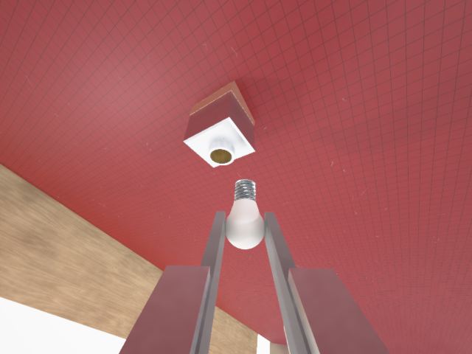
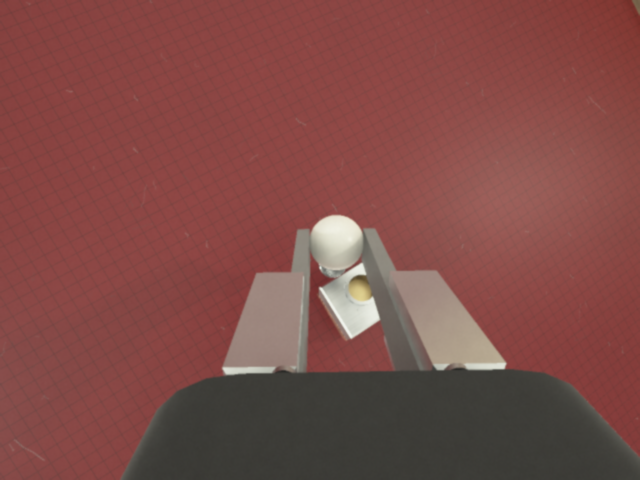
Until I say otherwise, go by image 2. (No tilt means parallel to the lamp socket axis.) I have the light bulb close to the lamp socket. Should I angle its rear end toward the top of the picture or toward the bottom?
Bottom
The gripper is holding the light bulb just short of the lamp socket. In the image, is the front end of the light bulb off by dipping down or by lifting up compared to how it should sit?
down
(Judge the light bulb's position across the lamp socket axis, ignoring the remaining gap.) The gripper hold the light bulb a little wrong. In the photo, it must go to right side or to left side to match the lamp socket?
Right side
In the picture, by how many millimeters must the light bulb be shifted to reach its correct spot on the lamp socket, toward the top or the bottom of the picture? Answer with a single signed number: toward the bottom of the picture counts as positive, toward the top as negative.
+11 mm
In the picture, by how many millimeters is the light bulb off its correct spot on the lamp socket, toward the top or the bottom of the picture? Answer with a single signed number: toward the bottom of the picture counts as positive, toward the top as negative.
-11 mm
